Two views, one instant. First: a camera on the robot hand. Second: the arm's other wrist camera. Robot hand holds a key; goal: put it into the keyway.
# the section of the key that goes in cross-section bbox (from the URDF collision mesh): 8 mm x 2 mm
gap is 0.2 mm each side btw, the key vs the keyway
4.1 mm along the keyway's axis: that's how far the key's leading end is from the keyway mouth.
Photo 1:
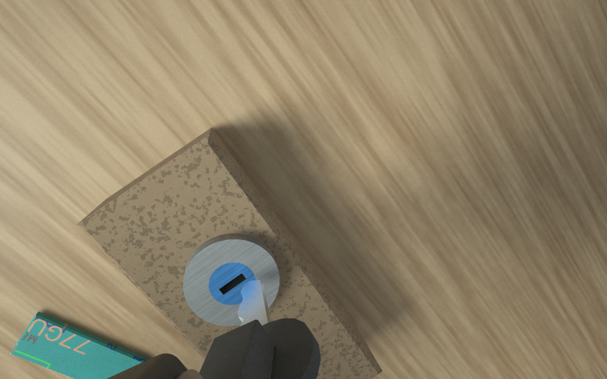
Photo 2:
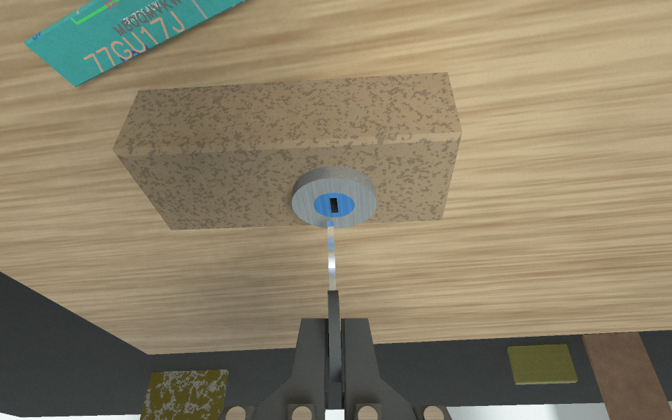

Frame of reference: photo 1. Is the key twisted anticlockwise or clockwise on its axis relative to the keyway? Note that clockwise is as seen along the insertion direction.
Clockwise
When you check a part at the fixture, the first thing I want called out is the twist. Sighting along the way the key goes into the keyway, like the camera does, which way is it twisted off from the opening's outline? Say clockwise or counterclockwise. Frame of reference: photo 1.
clockwise
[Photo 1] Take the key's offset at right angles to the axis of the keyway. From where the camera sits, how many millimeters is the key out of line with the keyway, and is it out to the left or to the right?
4.8 mm, to the right
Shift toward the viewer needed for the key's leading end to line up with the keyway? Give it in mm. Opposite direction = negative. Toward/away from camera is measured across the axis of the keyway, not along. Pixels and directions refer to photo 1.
-0.9
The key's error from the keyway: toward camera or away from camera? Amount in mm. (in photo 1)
Toward camera, 0.9 mm.
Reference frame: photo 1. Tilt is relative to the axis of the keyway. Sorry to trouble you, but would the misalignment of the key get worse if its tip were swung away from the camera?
Yes
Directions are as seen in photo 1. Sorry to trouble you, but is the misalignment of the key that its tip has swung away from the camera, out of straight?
Yes
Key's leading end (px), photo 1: [249, 285]
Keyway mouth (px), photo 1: [232, 283]
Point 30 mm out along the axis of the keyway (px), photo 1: [235, 347]
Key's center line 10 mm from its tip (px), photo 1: [251, 301]
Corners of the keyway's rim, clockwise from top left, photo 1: [218, 289], [241, 273], [246, 278], [223, 294]
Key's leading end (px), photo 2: [330, 223]
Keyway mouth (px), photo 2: [334, 205]
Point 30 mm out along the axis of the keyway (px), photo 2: [333, 287]
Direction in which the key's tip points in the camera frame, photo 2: [-0.04, -0.81, 0.58]
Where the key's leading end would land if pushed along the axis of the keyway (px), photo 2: [330, 213]
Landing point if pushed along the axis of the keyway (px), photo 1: [248, 279]
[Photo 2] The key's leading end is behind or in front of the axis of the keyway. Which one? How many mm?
4.7 mm behind
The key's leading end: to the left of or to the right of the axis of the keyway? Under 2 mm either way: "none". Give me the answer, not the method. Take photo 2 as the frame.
none
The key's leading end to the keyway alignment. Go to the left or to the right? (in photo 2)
Right
